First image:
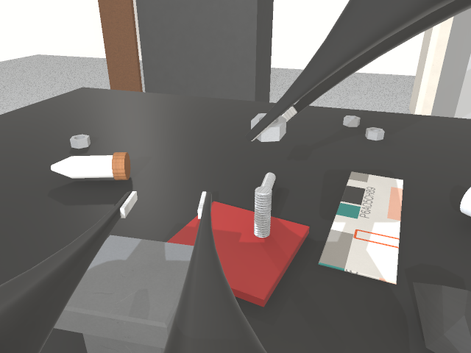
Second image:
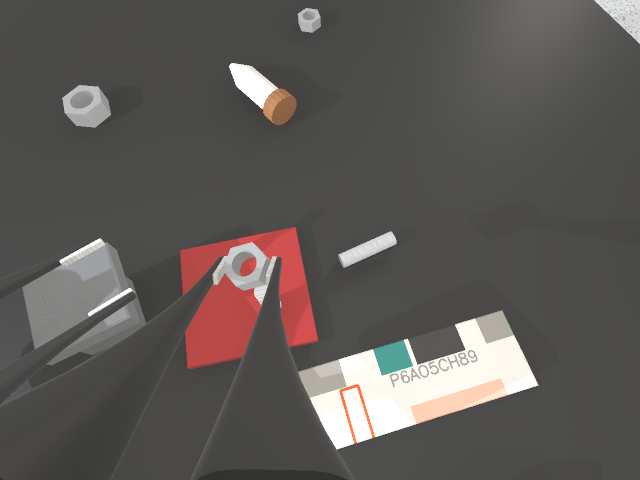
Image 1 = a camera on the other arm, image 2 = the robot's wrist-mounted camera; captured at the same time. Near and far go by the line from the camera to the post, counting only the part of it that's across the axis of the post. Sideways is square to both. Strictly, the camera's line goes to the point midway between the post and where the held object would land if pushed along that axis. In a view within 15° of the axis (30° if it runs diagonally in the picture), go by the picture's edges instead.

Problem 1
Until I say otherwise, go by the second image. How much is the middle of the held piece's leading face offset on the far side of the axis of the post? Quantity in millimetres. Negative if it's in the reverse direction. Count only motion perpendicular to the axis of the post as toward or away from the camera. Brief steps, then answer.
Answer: The second image: bottom at (251, 269), post at (263, 290)
The first image: bottom at (268, 134), post at (263, 190)
Let g be the gap along the axis, d the offset away from the second image's camera, and s the offset to the right in the second image
s ≈ 0.3 mm
In the second image it looks 10.0 mm out along the axis: 0.34 g + 0.94 d = 10.0
In the first image it looks 29.8 mm out along the axis: 0.88 g + 0.02 d + 0.47 s = 29.8
Solving: g = 33.7 mm, d = -1.6 mm
So: -1.6

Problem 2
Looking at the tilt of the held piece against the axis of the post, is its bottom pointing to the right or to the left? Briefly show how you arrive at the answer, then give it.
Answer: Bottom at (251, 269)
10 mm back along its center line: (242, 262)
If it were straight, that would be at (246, 260)
The difference has a component of 4.5 px to the left
At about 2.63 px/mm, that's 4.5 / 2.63 = 1.7 mm
Its back end leans asin(1.7 / 10) = 10° that way, so its bottom points to the right
So: right
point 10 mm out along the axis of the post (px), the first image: (264, 174)
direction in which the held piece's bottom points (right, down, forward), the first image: [0.03, 0.81, 0.58]
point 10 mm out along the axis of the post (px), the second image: (259, 284)
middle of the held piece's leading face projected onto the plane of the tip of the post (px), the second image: (265, 293)
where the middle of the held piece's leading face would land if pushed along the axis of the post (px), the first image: (266, 189)

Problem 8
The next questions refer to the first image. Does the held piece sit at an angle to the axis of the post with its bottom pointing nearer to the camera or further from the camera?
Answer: further

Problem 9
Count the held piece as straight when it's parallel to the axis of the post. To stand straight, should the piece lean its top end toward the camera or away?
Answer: away
